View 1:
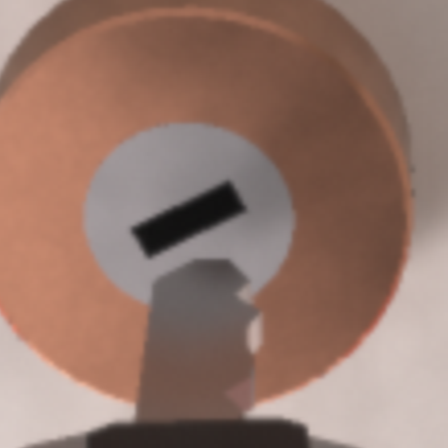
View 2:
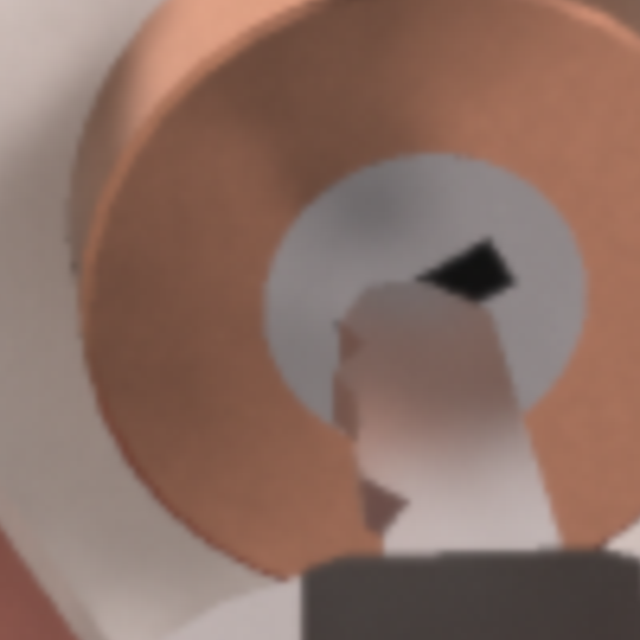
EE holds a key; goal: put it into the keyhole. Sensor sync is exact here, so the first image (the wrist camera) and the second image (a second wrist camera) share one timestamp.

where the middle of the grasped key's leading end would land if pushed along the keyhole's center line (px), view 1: (215, 246)
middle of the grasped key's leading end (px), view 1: (212, 274)

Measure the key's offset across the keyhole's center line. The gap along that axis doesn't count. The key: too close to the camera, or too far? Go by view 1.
Too far

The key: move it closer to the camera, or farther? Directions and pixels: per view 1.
Closer
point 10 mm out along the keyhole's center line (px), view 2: (458, 416)
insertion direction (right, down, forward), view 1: [0.08, -0.42, 0.90]
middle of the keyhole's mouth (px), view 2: (425, 303)
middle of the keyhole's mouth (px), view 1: (188, 219)
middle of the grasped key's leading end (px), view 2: (394, 306)

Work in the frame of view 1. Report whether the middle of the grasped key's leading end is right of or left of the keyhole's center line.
right

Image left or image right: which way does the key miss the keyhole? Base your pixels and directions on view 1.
Image right
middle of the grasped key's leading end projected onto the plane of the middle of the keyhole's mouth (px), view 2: (383, 264)
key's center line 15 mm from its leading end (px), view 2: (442, 491)
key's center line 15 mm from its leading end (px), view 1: (201, 389)
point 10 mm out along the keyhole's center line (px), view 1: (179, 291)

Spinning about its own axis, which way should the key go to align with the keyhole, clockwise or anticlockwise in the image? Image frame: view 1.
It should go anticlockwise.

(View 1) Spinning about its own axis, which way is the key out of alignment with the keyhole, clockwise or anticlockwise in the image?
It's out clockwise.
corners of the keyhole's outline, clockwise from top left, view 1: (128, 227), (229, 178), (248, 210), (147, 259)
